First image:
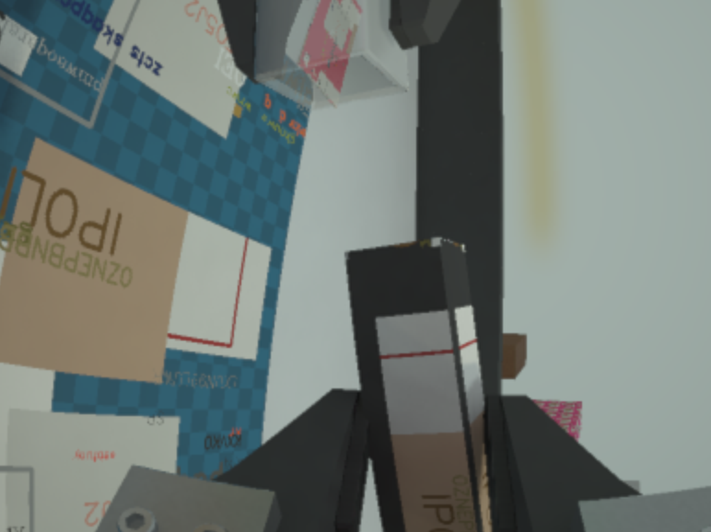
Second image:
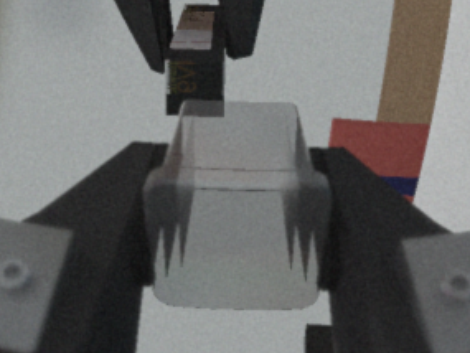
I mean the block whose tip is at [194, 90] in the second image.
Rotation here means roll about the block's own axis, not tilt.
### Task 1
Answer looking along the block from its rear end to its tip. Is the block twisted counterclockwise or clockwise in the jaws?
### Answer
Counterclockwise

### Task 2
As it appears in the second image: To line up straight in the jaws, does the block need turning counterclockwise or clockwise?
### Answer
Counterclockwise

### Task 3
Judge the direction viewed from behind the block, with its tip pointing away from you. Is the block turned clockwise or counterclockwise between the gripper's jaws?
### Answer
Counterclockwise

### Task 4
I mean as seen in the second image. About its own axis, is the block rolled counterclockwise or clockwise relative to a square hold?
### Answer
Clockwise
